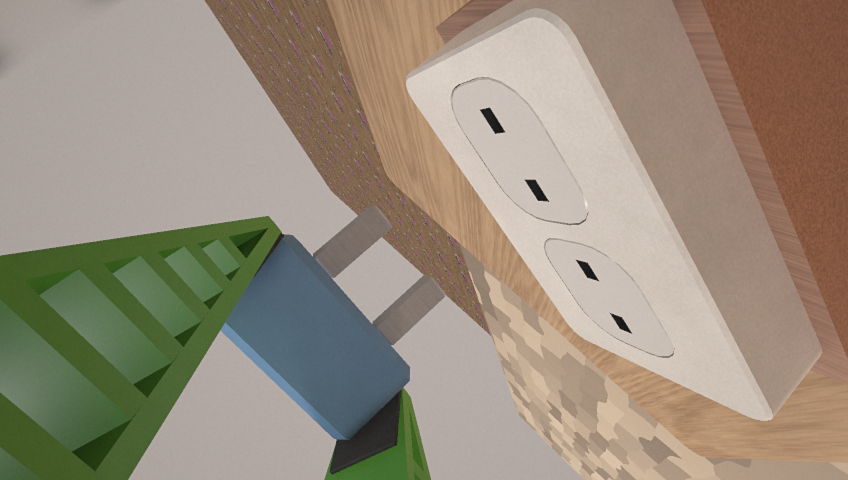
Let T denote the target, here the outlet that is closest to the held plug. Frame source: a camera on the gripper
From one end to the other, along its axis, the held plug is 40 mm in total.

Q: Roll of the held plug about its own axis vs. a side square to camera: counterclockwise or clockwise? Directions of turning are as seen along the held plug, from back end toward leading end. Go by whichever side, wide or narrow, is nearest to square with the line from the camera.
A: clockwise
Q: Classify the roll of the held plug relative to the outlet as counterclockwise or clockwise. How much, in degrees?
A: 0°
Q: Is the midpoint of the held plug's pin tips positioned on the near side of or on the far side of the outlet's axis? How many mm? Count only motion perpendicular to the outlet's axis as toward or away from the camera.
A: near side, 0.1 mm
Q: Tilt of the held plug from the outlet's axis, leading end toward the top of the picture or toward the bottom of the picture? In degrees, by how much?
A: down, 1°
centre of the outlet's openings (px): [515, 156]
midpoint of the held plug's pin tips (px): [410, 250]
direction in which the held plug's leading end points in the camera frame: [0.73, -0.65, 0.22]
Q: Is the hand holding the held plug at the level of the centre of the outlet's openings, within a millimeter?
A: no
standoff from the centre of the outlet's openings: 36.2 mm
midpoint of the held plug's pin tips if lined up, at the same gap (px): [411, 251]
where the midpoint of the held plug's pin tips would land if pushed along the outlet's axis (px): [514, 156]
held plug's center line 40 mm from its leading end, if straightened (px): [277, 371]
